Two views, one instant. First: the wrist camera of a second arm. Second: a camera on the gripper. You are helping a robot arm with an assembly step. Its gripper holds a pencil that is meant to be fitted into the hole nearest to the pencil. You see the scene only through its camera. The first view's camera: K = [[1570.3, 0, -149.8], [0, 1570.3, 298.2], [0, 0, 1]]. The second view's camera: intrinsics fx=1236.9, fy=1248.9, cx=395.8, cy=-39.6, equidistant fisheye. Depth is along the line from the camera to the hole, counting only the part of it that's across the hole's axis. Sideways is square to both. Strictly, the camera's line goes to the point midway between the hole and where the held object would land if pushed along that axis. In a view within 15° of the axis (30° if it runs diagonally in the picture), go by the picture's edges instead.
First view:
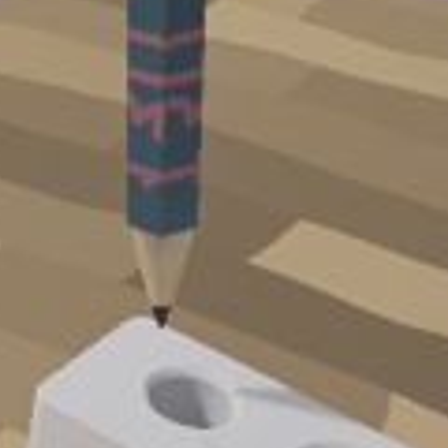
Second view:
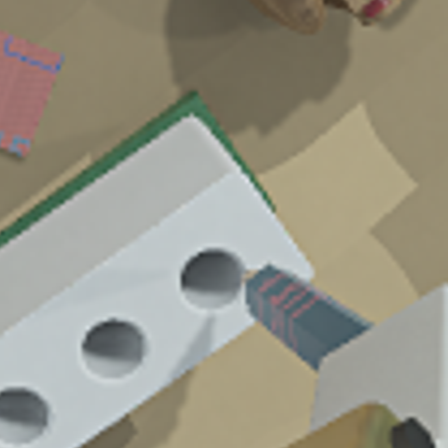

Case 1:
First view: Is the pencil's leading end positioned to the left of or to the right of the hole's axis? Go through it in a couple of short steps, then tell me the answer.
Leading end at [160, 325], hole at [193, 397]
Gap along the axis ≈ 10.0 mm
Pushed straight in, it lands at [148, 382]
Its miss has a component of 46.3 px to the left
Scale that way ≈ 7.12 px/mm
Offset = 46.3 / 7.12 = 6.5 mm
Answer: left
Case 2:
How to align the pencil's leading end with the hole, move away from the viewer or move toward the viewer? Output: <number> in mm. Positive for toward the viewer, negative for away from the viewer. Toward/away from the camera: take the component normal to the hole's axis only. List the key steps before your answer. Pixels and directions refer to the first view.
The first view: leading end at [160, 325], hole at [193, 397]
The second view: leading end at [245, 274], hole at [212, 282]
Let g be the gap along the axis, d the offset away from the first view's camera, and s the offset to the right in the first view
s ≈ -6.5 mm
In the first view it looks 8.7 mm out along the axis: 0.81 g + 0.59 d + 0.01 s = 8.7
In the second view it looks 6.1 mm across the axis (right is positive): 0.52 d - 0.85 s = 6.1
Solving: g = 10.0 mm, d = 1.1 mm
Answer: +1.1
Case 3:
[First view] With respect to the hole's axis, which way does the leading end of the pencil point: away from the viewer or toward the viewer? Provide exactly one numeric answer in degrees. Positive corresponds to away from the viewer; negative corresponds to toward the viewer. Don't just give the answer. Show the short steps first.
If it were straight, the pencil would be seen about 56° from end-on
It's seen about 53° from end-on
Its rear end leans 56 - 53 = 3° toward the viewer, so its leading end points away from the viewer
Answer: +3
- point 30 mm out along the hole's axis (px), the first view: [234, 218]
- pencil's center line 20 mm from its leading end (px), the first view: [163, 205]
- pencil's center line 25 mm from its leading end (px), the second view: [282, 301]
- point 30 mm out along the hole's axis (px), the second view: [246, 342]
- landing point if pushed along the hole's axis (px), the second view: [234, 256]
